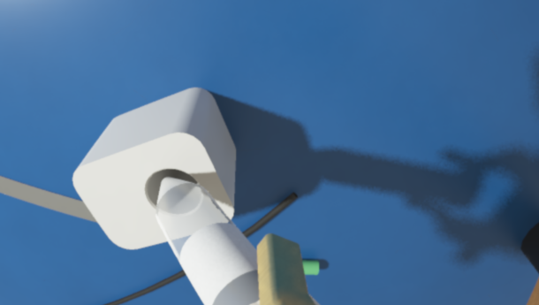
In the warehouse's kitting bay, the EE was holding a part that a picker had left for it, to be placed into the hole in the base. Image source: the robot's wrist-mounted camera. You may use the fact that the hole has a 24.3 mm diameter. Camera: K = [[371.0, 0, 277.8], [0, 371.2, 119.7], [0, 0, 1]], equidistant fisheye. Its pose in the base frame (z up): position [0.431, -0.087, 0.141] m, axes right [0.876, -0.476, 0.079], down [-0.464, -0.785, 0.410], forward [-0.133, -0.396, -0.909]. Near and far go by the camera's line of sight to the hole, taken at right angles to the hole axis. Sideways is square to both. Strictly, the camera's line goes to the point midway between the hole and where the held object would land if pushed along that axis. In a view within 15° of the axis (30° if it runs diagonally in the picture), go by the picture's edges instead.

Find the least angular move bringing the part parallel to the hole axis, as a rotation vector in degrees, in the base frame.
[-14, -25, 0]
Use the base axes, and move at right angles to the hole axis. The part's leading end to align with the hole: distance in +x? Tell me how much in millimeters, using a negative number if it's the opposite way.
-4.6
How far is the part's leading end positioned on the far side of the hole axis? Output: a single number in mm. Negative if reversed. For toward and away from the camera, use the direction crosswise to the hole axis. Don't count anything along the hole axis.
-9.0
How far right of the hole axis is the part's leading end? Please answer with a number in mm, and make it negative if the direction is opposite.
-3.7
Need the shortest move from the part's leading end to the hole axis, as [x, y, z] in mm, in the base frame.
[-4.6, -8.6, 0.0]
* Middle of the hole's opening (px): (173, 193)
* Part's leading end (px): (167, 182)
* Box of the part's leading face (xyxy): [161, 177, 173, 188]
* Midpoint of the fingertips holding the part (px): (245, 281)
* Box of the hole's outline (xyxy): [146, 169, 201, 215]
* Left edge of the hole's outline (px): (147, 185)
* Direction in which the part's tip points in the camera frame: [-0.54, -0.35, 0.76]
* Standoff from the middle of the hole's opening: 6.2 mm
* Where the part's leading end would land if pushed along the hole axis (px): (170, 174)
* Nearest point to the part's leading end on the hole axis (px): (171, 202)
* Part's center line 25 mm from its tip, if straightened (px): (155, 222)
